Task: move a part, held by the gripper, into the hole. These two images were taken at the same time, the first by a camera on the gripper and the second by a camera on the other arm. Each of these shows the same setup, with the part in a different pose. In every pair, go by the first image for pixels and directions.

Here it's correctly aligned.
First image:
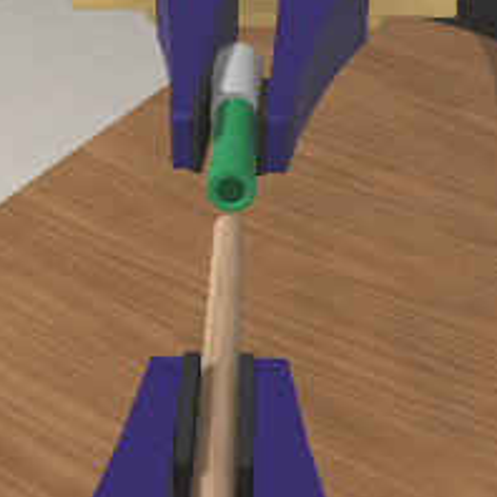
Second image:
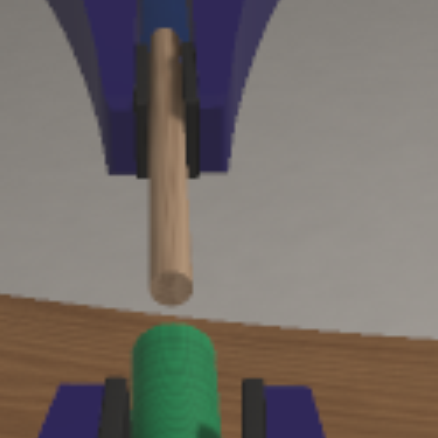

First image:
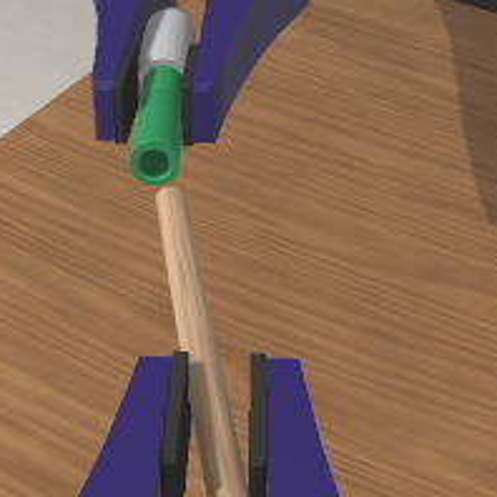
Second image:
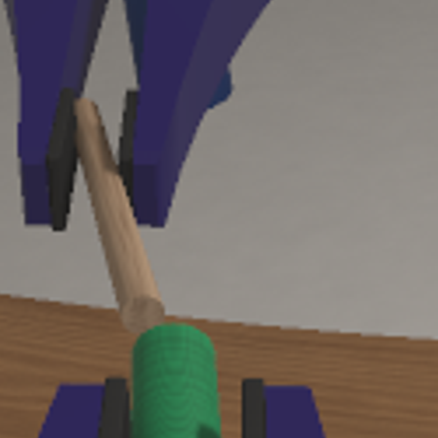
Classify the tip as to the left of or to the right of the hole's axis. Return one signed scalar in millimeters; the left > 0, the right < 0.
-3

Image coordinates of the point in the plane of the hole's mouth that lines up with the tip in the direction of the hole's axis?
[172, 170]
